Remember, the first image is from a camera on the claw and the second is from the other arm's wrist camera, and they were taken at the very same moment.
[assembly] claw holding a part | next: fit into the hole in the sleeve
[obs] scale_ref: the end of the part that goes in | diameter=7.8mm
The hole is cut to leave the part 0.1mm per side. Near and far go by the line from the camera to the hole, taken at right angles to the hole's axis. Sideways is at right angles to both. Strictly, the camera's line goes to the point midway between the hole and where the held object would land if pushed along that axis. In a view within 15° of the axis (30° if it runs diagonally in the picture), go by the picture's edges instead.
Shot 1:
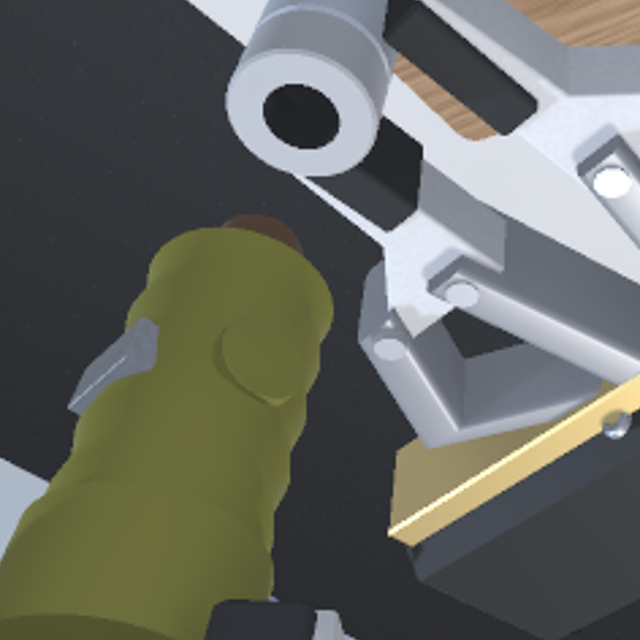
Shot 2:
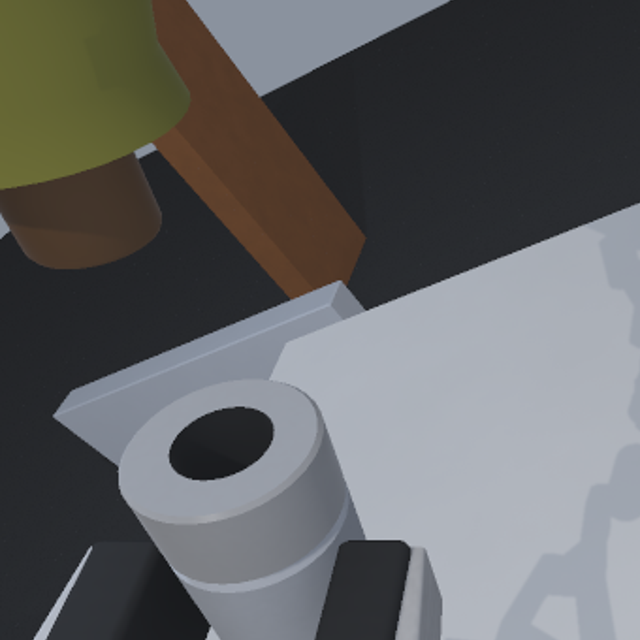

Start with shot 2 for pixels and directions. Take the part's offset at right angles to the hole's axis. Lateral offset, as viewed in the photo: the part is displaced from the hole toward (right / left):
Left
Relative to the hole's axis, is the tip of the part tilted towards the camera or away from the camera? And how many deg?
0 deg
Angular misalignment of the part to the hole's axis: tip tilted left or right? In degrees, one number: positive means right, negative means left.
0
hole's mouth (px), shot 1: (301, 117)
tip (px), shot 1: (260, 245)
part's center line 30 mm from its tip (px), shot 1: (169, 500)
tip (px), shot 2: (97, 235)
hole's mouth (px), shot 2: (222, 441)
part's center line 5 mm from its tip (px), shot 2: (58, 161)
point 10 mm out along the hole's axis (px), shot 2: (176, 349)
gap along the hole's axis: 20 mm
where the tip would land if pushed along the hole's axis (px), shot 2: (209, 449)
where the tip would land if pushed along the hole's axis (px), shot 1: (303, 126)
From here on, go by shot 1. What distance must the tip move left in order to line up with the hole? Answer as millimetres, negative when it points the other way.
0
